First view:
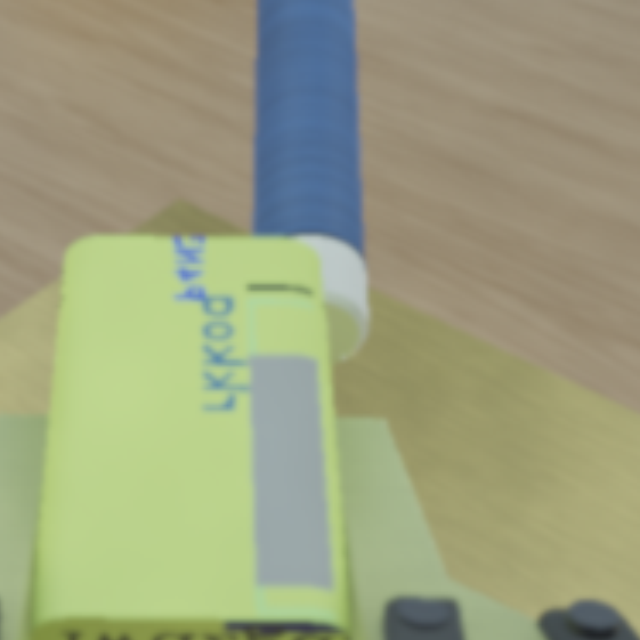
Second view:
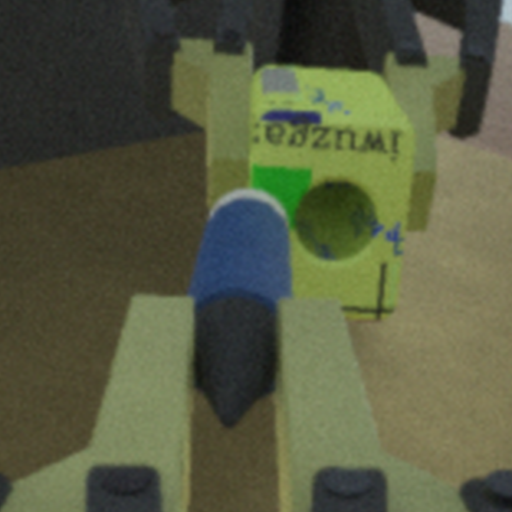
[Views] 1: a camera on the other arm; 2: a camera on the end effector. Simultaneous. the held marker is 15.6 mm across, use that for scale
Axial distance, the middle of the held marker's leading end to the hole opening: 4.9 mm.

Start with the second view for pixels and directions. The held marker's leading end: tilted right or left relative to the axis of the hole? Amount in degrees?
right, 0.8°
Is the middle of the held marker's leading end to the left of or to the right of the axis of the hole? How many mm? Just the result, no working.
left, 17 mm
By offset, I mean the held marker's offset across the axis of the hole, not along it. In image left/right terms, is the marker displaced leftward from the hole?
Yes
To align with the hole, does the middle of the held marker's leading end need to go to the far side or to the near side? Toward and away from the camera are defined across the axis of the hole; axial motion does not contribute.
far side
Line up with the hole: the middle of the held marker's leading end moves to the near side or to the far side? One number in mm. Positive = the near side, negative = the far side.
-3
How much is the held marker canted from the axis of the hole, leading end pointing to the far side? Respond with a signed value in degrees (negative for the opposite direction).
5.0
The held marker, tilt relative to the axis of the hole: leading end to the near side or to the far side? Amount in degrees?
far side, 5.0°
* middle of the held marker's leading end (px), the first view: (308, 335)
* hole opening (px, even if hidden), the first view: (179, 355)
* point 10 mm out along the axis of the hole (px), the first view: (180, 302)
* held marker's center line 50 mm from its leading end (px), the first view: (306, 87)
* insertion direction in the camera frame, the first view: [-0.02, 0.78, -0.62]
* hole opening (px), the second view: (335, 222)
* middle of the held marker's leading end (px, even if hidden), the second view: (247, 228)
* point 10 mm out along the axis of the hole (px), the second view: (339, 236)
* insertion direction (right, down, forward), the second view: [-0.02, -0.39, 0.92]
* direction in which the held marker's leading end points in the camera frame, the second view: [0.01, -0.31, 0.95]
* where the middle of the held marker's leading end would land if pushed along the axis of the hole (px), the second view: (247, 222)
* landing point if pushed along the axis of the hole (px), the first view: (310, 362)
